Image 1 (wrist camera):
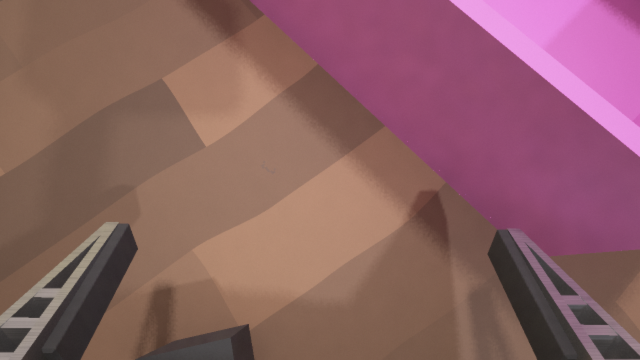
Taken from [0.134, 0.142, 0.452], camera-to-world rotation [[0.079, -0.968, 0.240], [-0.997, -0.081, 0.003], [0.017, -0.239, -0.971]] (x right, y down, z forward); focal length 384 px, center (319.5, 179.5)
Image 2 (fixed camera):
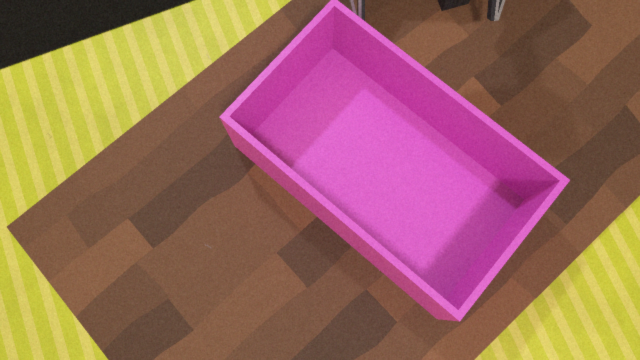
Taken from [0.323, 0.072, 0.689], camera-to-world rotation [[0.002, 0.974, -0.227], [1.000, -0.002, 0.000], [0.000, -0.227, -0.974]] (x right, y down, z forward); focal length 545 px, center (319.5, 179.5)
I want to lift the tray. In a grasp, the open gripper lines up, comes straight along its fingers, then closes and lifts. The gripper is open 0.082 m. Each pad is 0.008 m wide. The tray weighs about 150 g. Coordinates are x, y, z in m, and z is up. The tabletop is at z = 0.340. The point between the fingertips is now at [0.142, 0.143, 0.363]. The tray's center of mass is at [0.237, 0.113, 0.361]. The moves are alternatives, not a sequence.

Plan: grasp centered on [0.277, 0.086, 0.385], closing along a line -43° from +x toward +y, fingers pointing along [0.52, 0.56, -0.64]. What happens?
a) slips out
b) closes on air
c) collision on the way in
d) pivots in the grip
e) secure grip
e

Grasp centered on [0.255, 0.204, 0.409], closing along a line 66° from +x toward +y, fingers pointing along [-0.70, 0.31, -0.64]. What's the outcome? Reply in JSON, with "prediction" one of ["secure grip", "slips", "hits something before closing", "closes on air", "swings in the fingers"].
{"prediction": "closes on air"}

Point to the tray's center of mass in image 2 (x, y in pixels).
[384, 164]

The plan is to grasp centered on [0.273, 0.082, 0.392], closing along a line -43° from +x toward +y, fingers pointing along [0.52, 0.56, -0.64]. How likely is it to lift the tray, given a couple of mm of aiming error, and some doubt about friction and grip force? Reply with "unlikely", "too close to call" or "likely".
likely

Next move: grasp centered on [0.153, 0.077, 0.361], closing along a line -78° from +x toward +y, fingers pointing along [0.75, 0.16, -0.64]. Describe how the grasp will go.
It slips out as the fingers close.

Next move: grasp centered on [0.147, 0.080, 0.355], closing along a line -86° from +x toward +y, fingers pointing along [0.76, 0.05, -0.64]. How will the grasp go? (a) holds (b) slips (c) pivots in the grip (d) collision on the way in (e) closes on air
b

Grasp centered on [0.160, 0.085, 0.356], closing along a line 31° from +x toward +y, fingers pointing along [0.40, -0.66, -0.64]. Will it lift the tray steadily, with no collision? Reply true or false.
false

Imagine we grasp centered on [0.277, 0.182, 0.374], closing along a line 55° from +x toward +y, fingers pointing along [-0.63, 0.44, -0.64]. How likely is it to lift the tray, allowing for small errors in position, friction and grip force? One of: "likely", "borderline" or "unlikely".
likely

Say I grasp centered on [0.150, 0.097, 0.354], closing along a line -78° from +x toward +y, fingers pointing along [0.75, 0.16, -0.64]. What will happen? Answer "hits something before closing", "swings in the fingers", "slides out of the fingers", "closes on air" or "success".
slides out of the fingers

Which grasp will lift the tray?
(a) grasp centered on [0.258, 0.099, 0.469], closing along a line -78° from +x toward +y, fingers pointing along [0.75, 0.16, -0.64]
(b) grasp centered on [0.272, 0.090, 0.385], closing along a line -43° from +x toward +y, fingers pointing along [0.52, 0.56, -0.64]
(b)

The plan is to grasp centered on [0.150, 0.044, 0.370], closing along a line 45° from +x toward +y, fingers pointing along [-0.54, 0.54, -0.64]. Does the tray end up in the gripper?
Yes

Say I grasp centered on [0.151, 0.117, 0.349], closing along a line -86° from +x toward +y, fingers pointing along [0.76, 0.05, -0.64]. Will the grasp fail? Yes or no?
Yes

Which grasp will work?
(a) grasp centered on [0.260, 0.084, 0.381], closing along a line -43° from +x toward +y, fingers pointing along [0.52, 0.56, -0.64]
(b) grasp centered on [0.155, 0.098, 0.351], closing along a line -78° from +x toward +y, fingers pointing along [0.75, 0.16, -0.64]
(a)
